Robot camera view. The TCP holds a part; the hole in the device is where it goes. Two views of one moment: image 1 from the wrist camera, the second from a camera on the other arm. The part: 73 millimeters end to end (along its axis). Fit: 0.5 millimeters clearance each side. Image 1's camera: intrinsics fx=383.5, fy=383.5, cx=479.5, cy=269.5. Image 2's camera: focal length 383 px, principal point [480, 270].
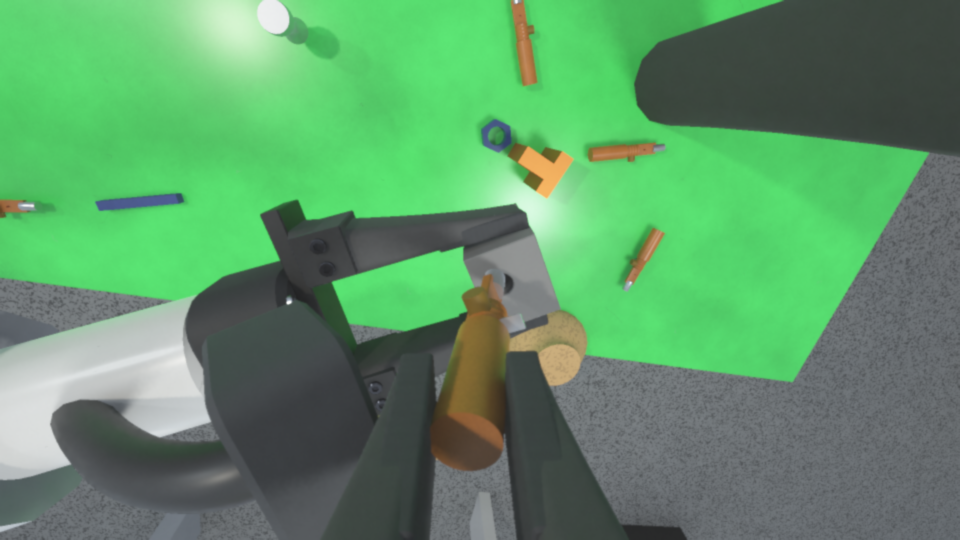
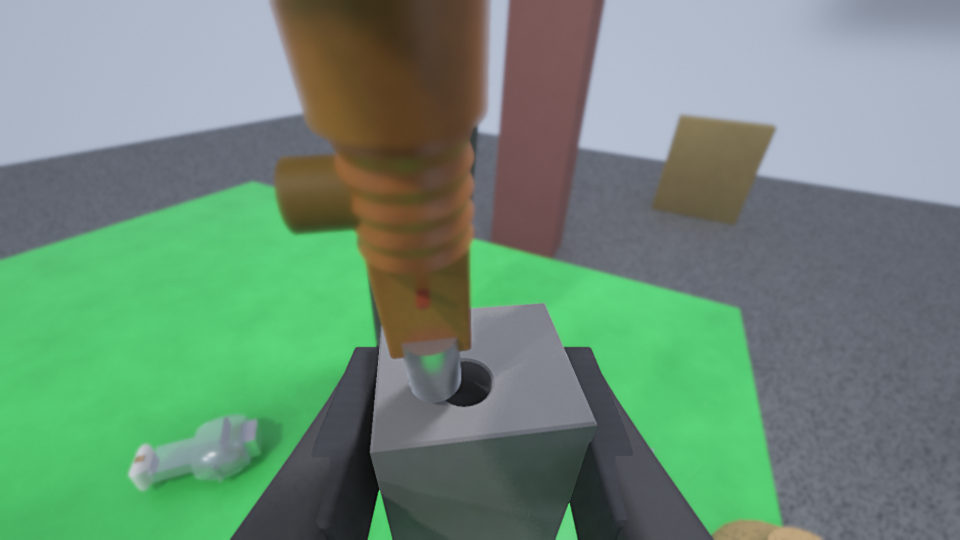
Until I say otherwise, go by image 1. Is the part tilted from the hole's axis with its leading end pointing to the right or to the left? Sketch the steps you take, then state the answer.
Leading end at [494, 278]
50 mm back along its center line: [479, 363]
If it were straight, that would be at [509, 362]
The difference has a component of 30.3 px to the left
At about 4.37 px/mm, that's 30.3 / 4.37 = 6.9 mm
Its tail end leans asin(6.9 / 50) = 8° that way, so its leading end points to the right
So: right

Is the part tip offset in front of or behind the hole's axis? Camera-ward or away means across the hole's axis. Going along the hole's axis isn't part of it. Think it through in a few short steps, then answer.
Image 1: leading end at [494, 278], hole at [501, 284]
Image 2: leading end at [435, 379], hole at [464, 381]
Let g be the gap along the axis, d the offset away from image 1's camera, and s the offset to the right in image 1
s ≈ -2.1 mm
In image 1 it looks -2.7 mm out along the axis: 0.41 g + 0.91 d + 0.02 s = -2.7
In image 2 it looks 0.2 mm out along the axis: 0.62 g - 0.04 d + 0.79 s = 0.2
Solving: g = 2.7 mm, d = -4.2 mm
So: in front
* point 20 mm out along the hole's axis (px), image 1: [507, 310]
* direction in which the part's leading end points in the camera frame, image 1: [0.10, -0.37, 0.92]
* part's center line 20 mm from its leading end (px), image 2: [422, 283]
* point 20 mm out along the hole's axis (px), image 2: [465, 277]
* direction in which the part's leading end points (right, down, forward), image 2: [-0.01, 0.72, 0.69]
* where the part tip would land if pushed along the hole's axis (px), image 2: [436, 391]
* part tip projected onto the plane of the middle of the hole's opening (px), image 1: [493, 275]

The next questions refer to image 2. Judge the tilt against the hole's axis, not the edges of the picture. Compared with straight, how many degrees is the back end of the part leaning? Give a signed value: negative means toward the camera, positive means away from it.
-8°

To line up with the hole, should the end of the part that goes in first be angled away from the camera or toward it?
toward
